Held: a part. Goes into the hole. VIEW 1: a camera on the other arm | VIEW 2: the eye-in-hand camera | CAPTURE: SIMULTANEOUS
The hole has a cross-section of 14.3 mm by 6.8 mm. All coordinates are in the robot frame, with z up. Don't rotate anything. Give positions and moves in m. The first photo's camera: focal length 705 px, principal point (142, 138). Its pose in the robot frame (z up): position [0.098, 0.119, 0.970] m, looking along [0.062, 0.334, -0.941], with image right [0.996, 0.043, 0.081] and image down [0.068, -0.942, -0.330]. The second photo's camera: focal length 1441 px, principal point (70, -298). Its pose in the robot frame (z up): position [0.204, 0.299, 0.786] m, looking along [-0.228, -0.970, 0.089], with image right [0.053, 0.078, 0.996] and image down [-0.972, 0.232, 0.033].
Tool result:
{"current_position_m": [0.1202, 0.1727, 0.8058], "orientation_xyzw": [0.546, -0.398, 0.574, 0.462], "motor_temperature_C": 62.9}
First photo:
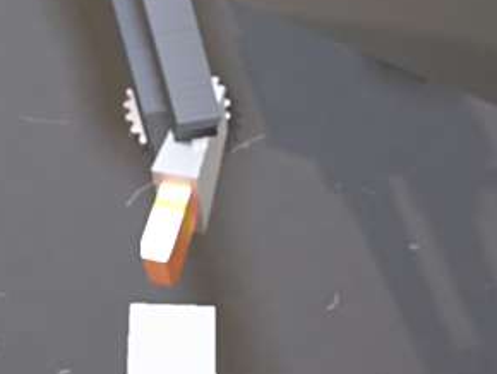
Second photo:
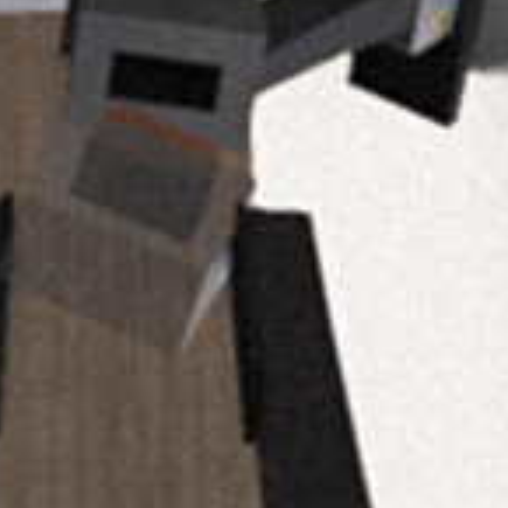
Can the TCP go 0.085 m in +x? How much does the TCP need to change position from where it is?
[0.0850, 0.0000, 0.0000]

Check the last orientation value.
[0.546, -0.398, 0.574, 0.462]
